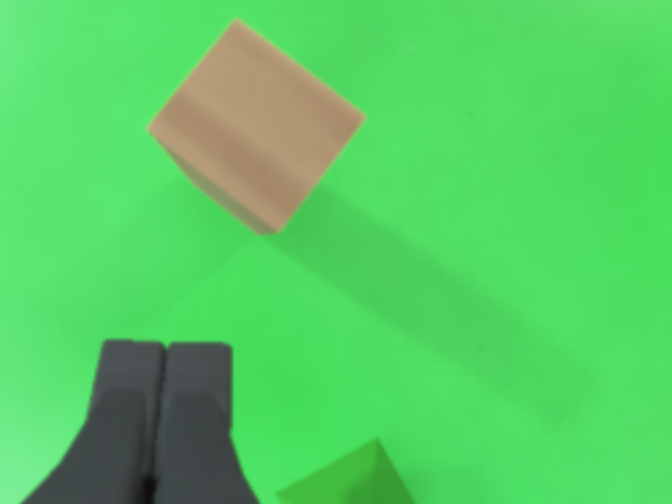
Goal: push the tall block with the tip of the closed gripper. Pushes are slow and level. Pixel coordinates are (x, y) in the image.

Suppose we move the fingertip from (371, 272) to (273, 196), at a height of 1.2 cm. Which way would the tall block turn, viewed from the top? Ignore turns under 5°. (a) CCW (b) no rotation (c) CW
b
